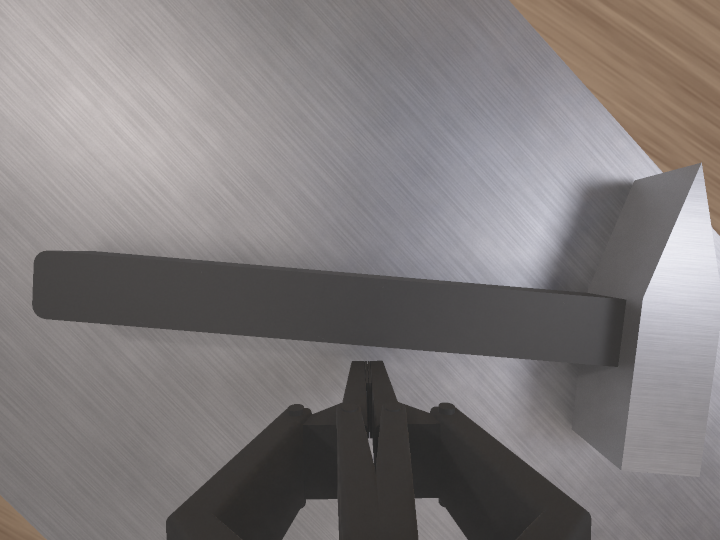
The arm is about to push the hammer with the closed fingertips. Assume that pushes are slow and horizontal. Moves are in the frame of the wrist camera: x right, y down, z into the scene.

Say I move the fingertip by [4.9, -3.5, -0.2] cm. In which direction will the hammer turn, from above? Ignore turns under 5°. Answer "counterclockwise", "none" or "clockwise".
clockwise
